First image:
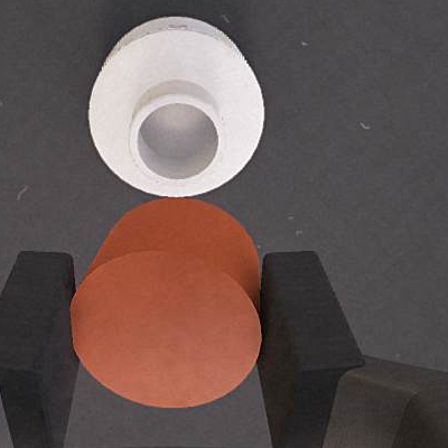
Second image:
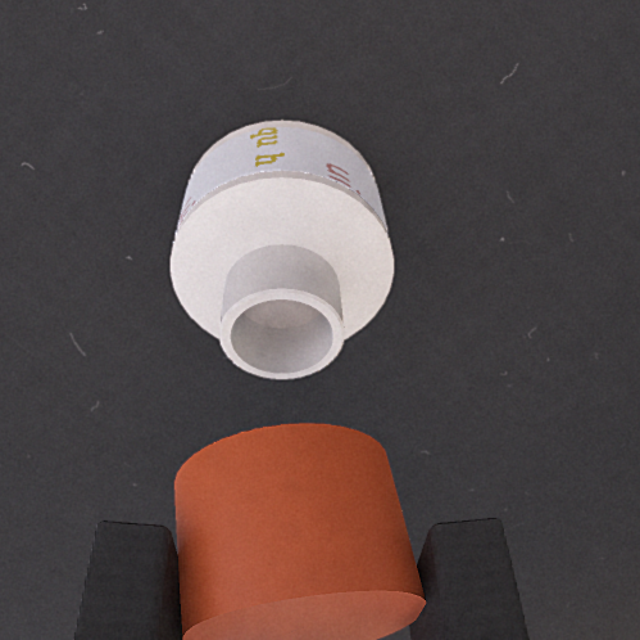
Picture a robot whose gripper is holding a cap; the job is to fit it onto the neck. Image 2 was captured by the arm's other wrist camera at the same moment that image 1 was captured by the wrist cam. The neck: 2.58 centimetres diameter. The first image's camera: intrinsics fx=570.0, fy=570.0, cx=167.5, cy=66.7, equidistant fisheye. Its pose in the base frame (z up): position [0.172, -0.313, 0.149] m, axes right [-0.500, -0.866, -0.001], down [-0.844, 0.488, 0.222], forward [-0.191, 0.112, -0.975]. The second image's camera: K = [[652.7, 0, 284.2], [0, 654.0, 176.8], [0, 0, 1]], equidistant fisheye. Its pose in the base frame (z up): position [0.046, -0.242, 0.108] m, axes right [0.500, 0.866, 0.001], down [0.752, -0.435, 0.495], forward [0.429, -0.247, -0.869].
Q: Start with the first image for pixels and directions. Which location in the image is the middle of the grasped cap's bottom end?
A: [179, 270]
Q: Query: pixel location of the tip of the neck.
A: [177, 142]
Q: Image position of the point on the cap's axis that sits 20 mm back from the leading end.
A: [165, 324]
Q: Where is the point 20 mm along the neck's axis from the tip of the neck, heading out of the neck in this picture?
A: [179, 173]
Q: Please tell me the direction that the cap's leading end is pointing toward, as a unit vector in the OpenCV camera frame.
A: [0.13, -0.13, 0.98]
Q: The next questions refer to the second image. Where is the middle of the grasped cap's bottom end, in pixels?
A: [282, 480]
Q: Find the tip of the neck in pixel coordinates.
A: [281, 338]
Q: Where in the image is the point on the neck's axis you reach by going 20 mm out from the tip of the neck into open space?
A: [281, 413]
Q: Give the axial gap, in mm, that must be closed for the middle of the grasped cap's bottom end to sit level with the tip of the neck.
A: 42.6 mm
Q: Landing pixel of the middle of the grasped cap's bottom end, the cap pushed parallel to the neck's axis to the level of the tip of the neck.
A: [282, 296]
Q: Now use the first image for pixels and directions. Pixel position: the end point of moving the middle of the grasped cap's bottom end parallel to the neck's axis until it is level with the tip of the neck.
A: [176, 182]
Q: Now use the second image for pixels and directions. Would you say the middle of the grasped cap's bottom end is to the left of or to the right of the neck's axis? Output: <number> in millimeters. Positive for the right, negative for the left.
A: 0.1
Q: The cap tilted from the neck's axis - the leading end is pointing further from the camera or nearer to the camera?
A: nearer
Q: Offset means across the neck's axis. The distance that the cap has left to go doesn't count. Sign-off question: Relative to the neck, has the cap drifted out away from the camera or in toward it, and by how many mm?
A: In toward the camera, 11.4 mm
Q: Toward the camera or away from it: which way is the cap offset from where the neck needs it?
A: Toward
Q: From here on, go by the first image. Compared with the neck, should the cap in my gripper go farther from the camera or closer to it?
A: It should go closer to the camera.
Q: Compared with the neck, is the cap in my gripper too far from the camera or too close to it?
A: It's too far from the camera.
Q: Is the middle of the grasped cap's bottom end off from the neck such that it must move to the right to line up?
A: yes
